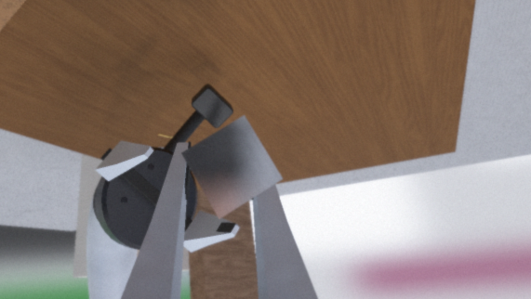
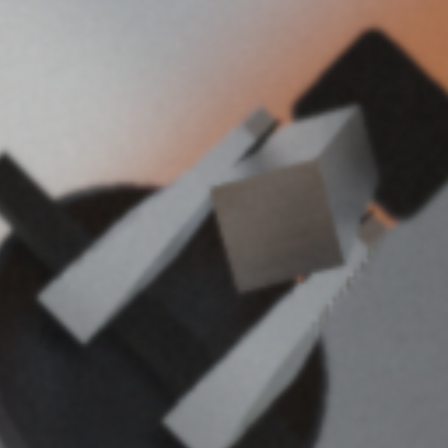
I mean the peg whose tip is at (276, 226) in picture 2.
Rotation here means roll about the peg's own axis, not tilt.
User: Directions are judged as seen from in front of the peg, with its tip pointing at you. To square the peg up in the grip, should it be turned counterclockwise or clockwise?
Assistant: Counterclockwise
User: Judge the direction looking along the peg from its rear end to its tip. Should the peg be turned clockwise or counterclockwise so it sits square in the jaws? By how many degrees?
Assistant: 31 deg clockwise
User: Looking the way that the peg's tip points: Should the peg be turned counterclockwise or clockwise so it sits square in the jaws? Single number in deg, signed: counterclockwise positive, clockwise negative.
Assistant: -31
